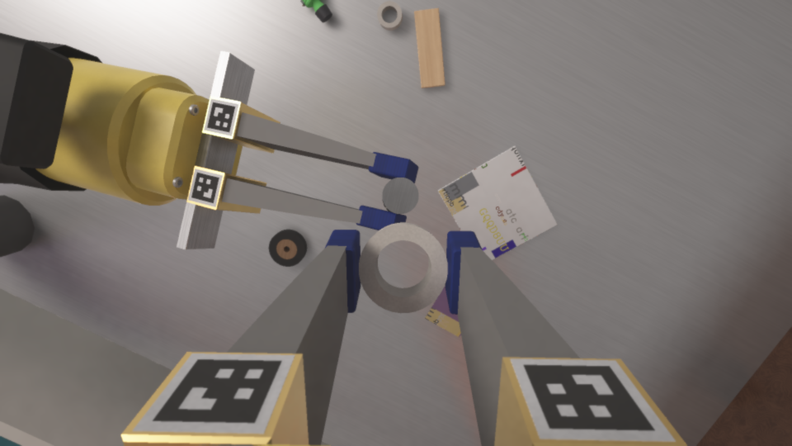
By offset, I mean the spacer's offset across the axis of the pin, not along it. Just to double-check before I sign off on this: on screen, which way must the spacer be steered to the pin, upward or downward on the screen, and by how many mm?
Upward, 24.2 mm
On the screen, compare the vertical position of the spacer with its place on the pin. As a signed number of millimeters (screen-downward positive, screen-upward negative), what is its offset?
+24.2 mm
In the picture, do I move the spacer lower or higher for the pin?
Move it higher in the picture.
